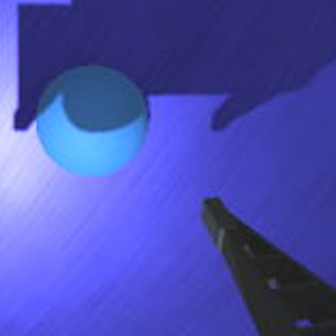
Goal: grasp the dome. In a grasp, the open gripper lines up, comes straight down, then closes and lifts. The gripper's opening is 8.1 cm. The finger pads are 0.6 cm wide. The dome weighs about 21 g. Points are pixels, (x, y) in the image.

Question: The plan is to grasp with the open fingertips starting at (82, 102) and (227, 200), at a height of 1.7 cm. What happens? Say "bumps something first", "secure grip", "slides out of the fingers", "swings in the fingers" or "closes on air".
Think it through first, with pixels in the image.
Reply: Way in: a finger hits the dome at (75, 111).
Answer: bumps something first
